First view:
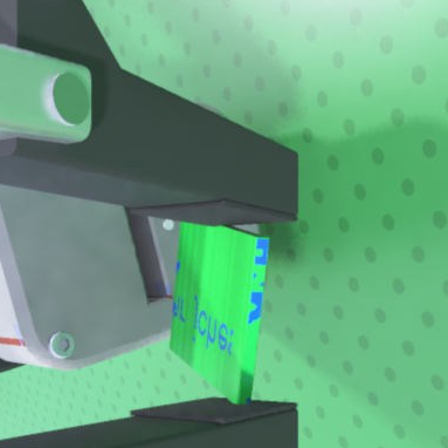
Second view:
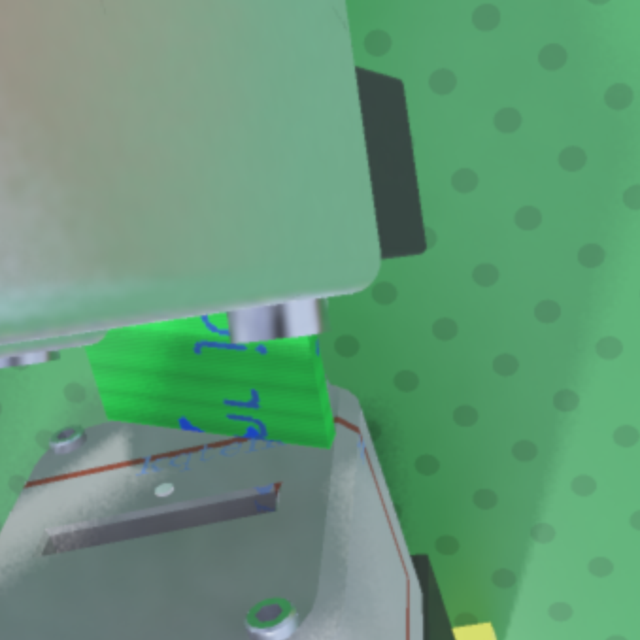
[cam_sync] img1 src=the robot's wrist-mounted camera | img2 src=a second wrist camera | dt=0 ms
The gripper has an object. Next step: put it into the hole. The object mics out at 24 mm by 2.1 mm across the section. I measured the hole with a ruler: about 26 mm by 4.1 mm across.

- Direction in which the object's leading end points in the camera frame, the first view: [-0.39, -0.22, 0.90]
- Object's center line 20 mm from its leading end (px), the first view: (222, 305)
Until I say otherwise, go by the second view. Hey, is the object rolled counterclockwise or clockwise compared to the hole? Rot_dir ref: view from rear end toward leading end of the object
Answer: Clockwise
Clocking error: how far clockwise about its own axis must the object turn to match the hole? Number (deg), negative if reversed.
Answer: -16
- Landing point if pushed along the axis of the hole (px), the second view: (245, 501)
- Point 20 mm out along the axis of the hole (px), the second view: (89, 352)
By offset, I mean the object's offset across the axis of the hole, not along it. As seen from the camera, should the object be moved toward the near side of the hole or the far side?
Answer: far
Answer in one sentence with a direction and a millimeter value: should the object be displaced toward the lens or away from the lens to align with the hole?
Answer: It should be displaced 3.2 mm away from the lens.
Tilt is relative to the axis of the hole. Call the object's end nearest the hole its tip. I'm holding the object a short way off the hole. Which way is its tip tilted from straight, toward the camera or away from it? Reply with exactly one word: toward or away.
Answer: away
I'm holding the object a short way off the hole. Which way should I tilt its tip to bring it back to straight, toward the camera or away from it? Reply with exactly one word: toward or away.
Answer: toward
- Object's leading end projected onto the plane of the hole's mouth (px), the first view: (157, 283)
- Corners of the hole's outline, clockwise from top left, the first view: (114, 161), (134, 158), (169, 297), (150, 303)
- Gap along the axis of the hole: 8.7 mm
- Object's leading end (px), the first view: (180, 281)
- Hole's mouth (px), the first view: (142, 231)
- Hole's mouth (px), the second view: (155, 520)
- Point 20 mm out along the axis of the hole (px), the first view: (199, 220)
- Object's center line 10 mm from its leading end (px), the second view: (198, 351)
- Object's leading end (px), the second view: (218, 428)
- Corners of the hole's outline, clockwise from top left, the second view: (47, 531), (276, 485), (272, 508), (37, 554)
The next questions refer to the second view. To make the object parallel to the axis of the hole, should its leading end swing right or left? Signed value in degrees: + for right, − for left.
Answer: 4
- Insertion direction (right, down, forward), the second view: [0.33, 0.90, 0.27]
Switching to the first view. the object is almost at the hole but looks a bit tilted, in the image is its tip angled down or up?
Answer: its tip is angled up.
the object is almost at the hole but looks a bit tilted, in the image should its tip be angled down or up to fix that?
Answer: its tip should be angled down.
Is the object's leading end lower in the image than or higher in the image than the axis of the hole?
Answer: Lower
